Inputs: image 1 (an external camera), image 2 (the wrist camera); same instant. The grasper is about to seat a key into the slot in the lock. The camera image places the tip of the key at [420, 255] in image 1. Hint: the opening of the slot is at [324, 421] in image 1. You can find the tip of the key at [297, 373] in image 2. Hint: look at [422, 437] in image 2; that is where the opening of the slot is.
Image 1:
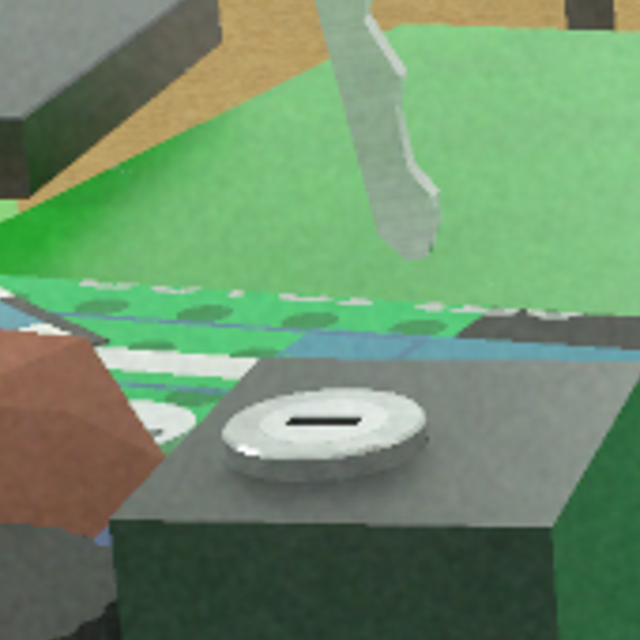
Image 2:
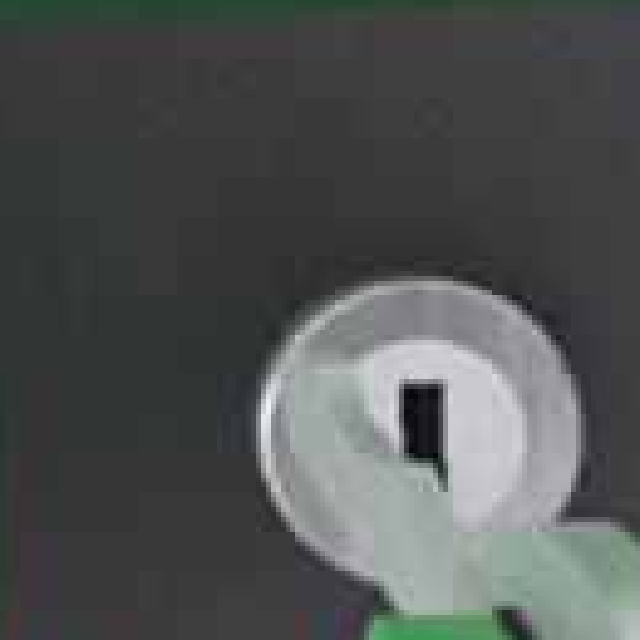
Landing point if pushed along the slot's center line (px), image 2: [250, 316]
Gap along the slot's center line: 14.0 mm
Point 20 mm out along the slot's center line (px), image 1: [306, 226]
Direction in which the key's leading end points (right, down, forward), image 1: [0.22, 0.90, 0.38]
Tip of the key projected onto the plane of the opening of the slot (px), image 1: [430, 387]
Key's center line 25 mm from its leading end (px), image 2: [451, 583]
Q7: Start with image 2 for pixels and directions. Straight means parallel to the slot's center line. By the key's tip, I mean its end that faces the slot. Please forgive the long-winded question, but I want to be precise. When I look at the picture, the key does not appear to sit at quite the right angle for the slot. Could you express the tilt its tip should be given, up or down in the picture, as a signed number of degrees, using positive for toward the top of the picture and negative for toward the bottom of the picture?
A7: -9°
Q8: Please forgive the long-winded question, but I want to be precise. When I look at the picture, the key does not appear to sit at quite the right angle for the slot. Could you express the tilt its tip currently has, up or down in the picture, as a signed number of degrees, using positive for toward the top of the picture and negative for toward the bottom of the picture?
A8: +9°
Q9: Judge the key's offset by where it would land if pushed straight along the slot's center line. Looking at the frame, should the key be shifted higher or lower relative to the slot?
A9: Lower
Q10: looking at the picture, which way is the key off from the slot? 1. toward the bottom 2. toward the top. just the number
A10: 2
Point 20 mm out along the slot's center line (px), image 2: [517, 540]
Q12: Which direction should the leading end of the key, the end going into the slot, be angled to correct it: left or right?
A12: right
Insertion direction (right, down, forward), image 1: [0.05, 0.94, 0.34]
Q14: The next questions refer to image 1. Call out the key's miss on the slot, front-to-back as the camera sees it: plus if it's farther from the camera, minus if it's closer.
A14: +7.7 mm
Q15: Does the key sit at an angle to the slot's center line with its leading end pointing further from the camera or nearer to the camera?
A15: Further
